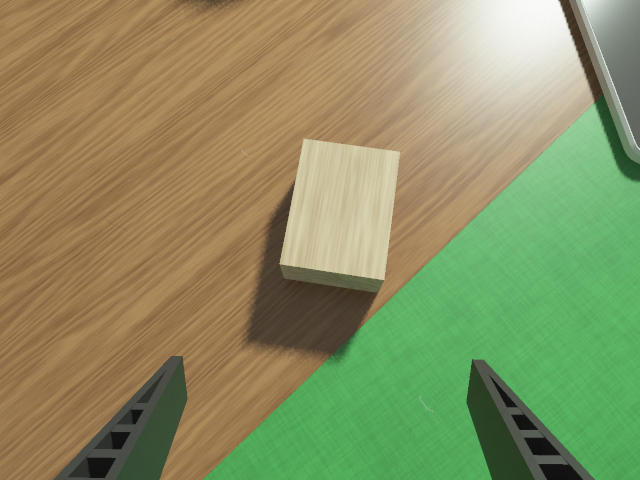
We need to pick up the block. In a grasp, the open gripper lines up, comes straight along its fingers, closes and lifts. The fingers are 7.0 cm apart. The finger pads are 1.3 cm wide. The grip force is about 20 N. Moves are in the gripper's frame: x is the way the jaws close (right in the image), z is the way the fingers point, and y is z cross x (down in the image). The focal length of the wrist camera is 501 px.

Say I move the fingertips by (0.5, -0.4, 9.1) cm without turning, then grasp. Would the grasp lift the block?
No

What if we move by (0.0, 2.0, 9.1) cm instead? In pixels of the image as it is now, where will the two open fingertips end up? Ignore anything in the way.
(246, 284) and (408, 285)

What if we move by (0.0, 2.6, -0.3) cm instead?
(191, 466) and (461, 470)

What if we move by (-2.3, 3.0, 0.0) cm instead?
(109, 467) and (368, 471)

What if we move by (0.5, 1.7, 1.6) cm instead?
(223, 391) and (465, 394)

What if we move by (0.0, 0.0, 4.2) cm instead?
(219, 296) and (435, 298)

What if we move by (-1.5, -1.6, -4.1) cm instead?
(17, 454) and (453, 460)

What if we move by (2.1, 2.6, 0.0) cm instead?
(272, 458) and (536, 462)
